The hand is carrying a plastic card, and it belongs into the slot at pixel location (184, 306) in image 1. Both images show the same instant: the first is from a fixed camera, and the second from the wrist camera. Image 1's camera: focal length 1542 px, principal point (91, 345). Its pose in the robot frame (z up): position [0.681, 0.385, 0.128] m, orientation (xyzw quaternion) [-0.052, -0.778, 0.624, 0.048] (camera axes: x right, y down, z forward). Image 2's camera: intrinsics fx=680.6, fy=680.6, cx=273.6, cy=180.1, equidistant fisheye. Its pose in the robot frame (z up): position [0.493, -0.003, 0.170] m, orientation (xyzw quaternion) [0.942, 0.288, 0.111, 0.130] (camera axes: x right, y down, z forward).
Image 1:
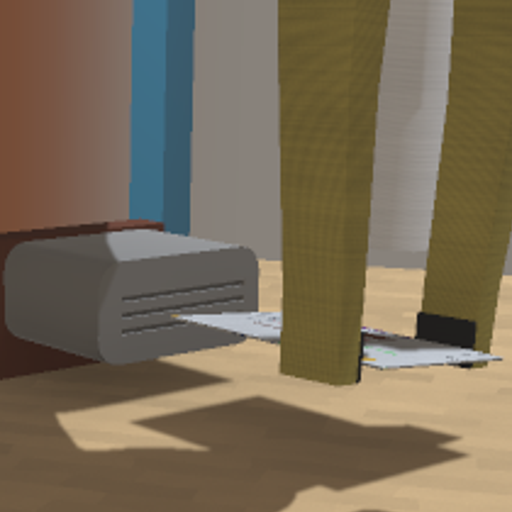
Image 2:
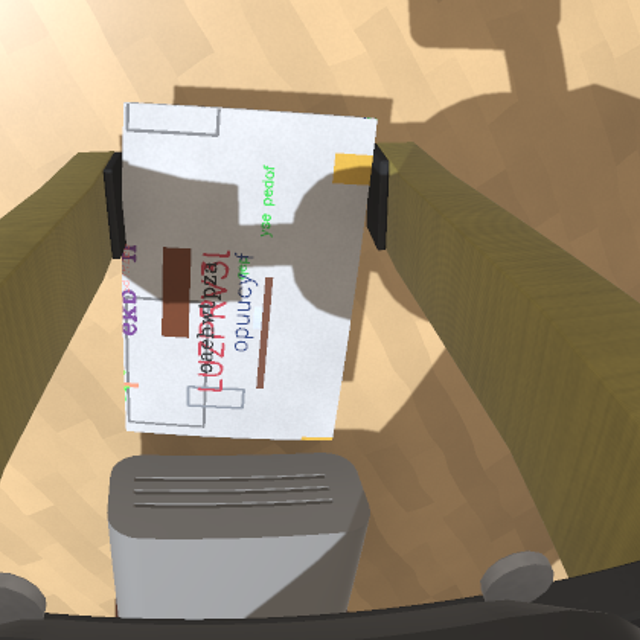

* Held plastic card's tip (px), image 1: (232, 314)
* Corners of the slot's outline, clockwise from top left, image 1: (125, 313), (241, 296), (241, 299), (125, 317)
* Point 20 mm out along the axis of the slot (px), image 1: (226, 316)
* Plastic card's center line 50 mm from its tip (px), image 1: (348, 341)
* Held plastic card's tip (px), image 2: (229, 437)
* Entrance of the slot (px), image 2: (232, 491)
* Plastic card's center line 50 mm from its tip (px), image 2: (240, 265)
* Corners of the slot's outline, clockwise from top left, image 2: (138, 490), (324, 486), (324, 489), (138, 493)
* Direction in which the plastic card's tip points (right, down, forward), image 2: [-0.08, 0.95, 0.30]
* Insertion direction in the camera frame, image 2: [-0.08, 0.95, 0.30]
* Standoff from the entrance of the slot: 20.8 mm
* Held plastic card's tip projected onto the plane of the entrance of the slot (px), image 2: (226, 493)
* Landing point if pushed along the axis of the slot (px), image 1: (189, 304)
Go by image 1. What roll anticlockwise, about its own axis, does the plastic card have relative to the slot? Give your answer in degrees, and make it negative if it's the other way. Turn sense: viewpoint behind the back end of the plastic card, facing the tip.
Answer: -5
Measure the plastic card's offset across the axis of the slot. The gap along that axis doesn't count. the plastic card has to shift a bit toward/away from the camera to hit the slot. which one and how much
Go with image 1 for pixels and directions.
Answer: toward, 1.7 mm
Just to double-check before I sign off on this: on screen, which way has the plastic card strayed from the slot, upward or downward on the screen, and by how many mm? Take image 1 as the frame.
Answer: Upward, 1.0 mm
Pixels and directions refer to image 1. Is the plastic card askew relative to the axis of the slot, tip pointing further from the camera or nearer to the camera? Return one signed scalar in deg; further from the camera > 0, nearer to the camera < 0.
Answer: 0
